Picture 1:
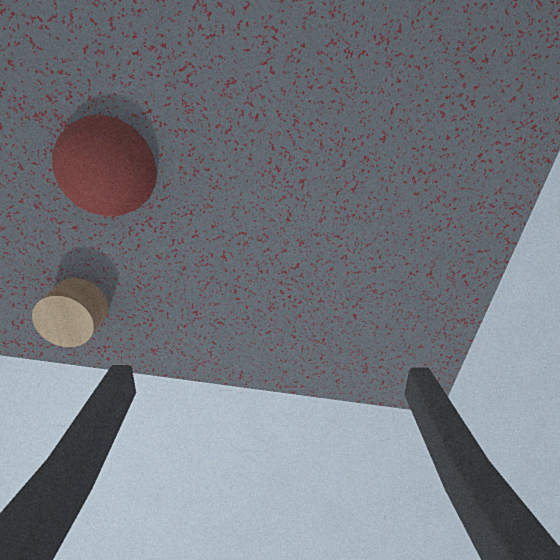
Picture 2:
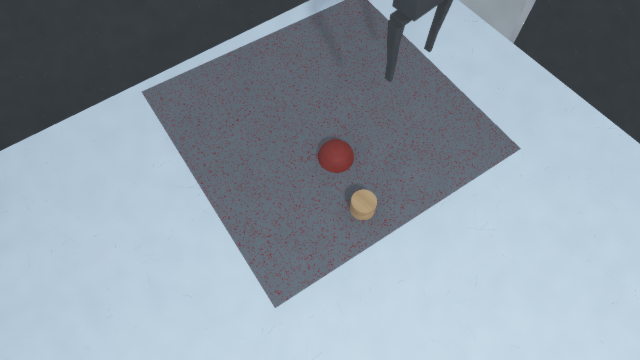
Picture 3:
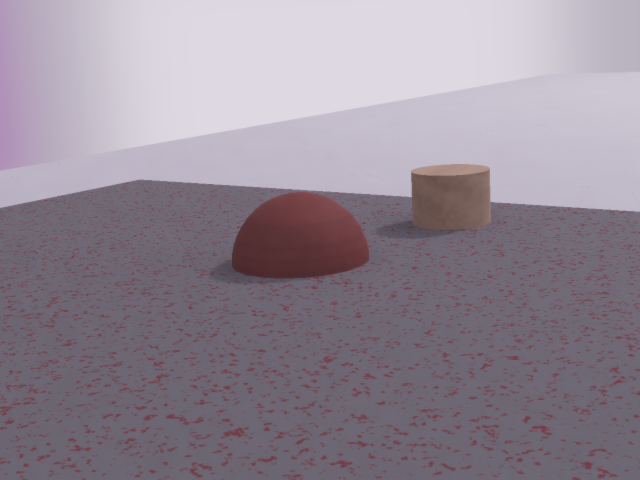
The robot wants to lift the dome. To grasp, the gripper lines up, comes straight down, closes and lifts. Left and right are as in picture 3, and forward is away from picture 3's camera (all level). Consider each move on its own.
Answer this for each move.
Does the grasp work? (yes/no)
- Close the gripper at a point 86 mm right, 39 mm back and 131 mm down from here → no
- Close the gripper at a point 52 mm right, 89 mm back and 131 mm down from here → no
